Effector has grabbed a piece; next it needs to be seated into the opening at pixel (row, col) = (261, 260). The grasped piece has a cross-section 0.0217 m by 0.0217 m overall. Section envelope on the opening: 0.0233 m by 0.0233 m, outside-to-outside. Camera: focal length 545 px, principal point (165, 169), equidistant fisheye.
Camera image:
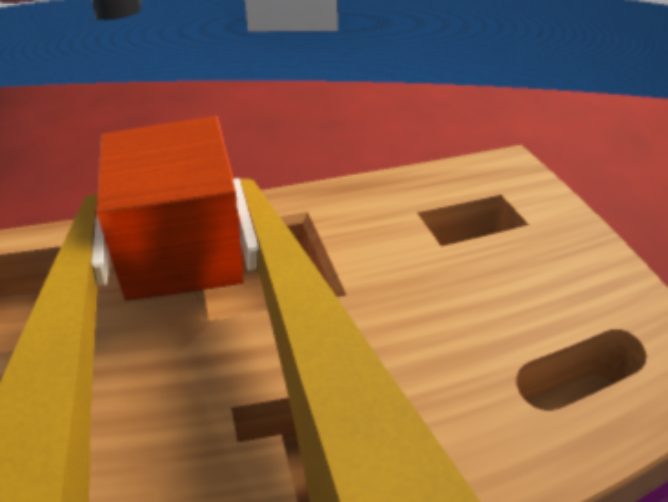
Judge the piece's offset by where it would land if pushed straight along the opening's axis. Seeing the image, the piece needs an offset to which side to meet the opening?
The right
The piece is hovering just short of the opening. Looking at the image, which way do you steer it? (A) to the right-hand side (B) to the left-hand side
A
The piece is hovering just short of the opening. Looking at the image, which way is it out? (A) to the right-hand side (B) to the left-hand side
B
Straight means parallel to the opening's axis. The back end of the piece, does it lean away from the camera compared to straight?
No
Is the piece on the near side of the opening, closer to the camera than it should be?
No
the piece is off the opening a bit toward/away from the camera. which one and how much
away, 2.6 mm
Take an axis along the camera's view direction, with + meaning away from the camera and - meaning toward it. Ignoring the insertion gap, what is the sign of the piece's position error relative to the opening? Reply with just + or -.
+
